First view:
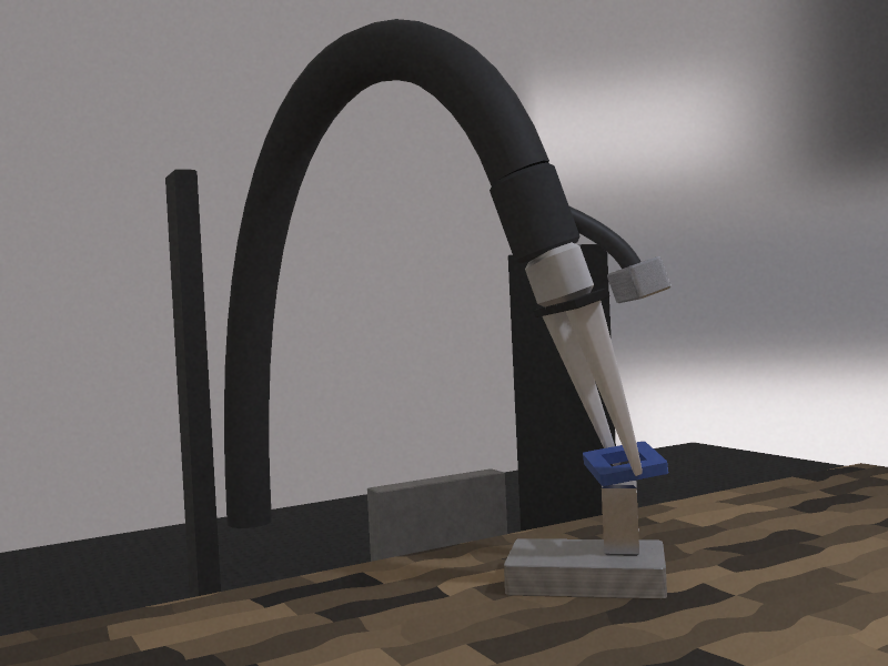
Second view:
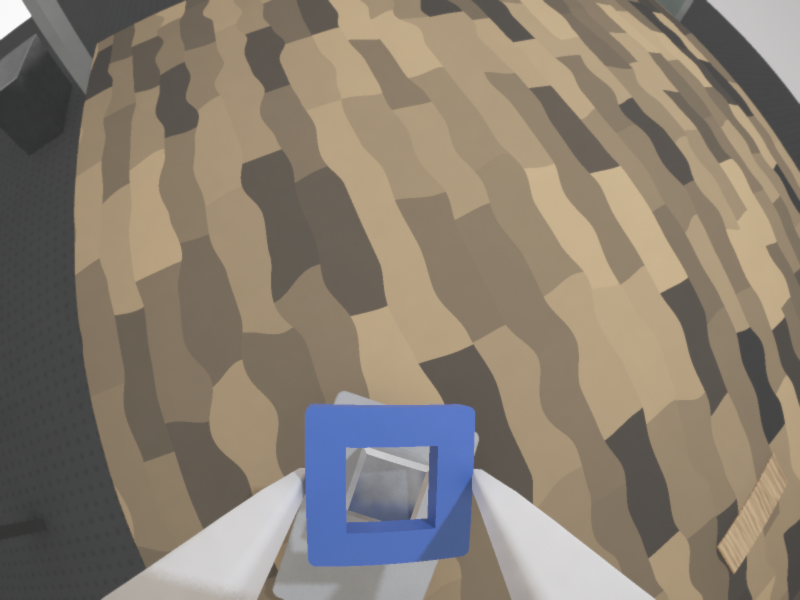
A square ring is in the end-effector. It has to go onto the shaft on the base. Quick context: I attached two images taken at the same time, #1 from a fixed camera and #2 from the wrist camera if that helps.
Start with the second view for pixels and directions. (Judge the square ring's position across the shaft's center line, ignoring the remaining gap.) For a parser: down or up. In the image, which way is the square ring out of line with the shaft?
up
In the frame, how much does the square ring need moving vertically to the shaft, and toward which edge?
5 mm, toward the bottom edge
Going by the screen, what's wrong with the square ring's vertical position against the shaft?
It's high
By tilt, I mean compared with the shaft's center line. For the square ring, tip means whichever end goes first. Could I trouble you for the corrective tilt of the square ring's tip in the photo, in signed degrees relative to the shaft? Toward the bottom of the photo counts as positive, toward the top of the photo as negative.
+7°
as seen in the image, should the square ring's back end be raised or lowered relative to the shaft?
it should be raised.
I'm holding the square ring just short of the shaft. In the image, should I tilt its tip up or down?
Down
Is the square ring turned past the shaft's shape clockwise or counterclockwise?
counterclockwise
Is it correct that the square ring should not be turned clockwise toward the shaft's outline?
No
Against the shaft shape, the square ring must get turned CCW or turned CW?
CW
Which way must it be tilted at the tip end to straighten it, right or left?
right
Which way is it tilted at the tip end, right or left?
left
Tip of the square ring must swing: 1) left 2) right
2
